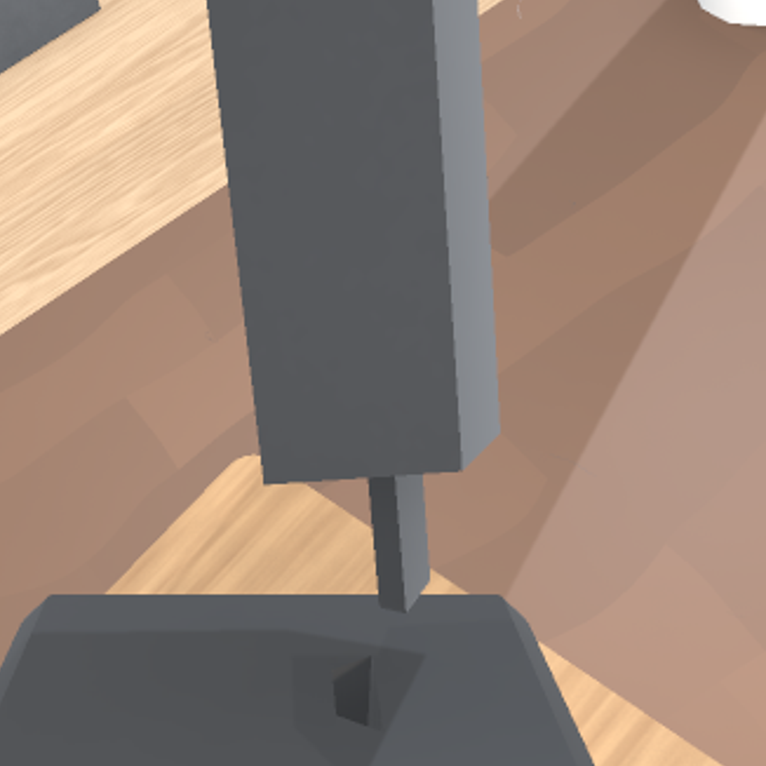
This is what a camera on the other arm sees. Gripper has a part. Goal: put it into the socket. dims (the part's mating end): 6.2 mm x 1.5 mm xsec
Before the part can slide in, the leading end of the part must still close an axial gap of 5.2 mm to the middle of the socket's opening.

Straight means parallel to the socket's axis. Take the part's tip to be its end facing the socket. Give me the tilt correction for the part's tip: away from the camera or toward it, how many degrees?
Away from the camera, 11.5°
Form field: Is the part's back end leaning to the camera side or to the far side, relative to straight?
The back end leans 11.5° to the far side.
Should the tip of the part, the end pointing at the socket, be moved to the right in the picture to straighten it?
No
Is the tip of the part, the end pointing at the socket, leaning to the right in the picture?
Yes
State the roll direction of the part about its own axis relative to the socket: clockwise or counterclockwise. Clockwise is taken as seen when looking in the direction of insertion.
clockwise
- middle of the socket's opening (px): (355, 691)
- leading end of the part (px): (403, 597)
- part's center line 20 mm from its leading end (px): (367, 160)
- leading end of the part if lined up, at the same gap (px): (359, 601)
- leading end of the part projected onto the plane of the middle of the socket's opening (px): (397, 686)
